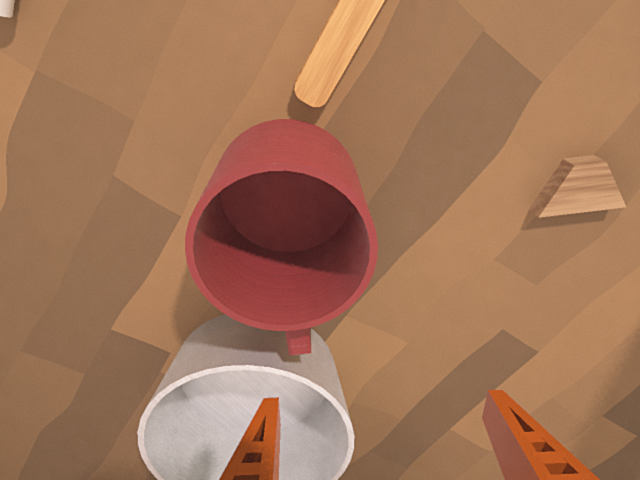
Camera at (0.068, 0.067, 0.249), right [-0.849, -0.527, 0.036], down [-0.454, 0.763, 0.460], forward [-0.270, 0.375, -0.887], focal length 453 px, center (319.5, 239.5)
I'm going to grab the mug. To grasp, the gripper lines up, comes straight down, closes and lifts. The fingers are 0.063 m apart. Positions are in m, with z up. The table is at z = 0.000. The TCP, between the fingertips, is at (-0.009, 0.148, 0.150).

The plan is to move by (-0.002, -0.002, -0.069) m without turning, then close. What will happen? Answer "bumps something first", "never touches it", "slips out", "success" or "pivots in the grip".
never touches it

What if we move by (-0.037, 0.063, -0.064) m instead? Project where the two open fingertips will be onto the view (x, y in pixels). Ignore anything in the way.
(287, 413) and (411, 409)

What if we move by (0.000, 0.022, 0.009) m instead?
(242, 479) and (447, 471)
